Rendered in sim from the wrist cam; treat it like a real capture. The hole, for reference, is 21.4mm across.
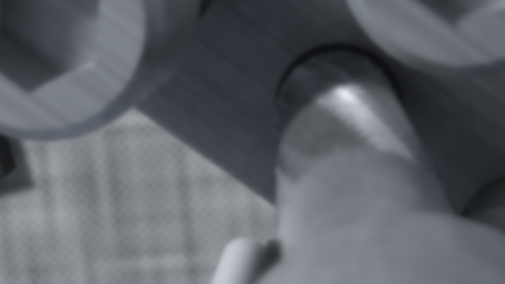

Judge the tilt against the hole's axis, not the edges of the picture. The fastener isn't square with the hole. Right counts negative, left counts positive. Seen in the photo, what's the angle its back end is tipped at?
-10.3°
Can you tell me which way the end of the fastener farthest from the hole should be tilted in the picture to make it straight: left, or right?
Left
